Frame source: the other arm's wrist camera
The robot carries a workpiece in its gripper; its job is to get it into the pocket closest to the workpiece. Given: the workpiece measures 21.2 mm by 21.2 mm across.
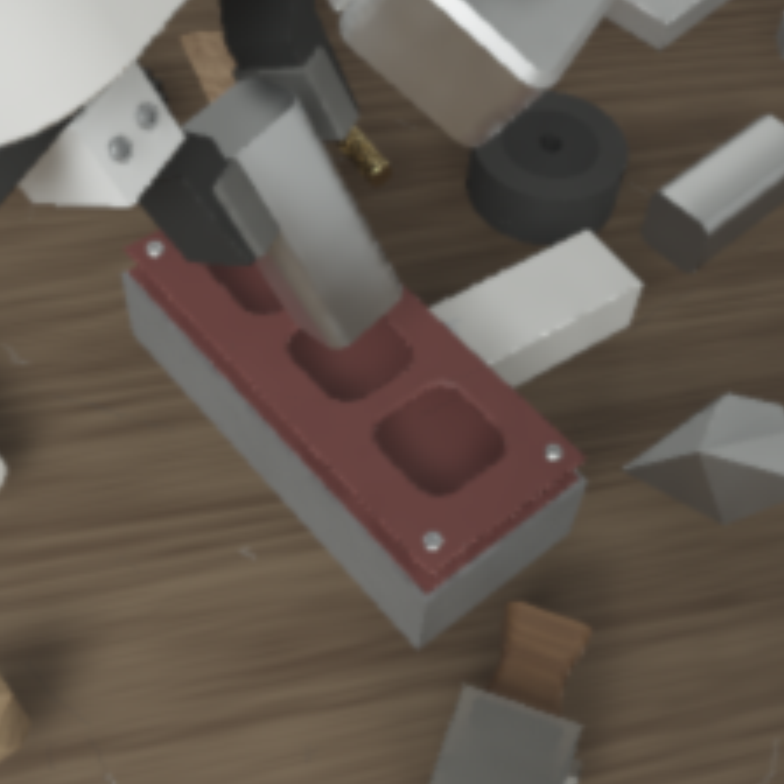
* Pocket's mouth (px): (351, 347)
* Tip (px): (348, 305)
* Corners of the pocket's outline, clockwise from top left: (277, 339), (358, 291), (424, 355), (342, 407)
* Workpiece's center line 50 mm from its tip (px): (239, 125)
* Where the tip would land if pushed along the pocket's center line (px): (346, 362)
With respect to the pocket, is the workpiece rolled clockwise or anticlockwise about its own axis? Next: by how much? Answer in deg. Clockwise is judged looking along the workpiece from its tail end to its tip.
0°
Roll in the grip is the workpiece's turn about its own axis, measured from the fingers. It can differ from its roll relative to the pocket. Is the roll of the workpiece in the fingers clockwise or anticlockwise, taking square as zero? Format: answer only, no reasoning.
Clockwise
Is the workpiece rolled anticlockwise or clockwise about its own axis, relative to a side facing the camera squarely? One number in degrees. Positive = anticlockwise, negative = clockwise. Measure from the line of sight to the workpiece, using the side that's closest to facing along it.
17
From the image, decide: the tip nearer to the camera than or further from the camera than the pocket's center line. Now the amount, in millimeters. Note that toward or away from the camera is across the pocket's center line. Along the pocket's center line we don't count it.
Nearer, 5 mm
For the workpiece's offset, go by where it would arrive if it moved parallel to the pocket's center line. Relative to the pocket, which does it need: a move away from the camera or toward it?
away
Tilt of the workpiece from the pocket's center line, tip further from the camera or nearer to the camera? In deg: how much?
Nearer, 8°
